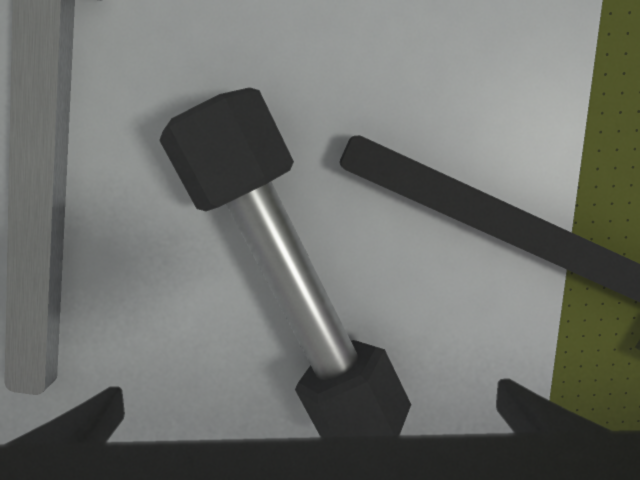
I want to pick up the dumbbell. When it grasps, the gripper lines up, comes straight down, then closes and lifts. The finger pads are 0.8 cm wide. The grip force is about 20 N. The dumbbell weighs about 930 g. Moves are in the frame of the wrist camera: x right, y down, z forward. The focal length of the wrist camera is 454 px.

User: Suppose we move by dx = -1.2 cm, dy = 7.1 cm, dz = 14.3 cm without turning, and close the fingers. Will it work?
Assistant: No.

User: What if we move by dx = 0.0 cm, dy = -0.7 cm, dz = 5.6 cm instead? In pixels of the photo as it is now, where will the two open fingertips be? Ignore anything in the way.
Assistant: [194, 321] and [433, 317]

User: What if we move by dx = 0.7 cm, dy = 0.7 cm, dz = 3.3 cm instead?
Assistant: [196, 386] and [476, 380]

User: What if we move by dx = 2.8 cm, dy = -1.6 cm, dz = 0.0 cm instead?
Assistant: [250, 328] and [621, 322]
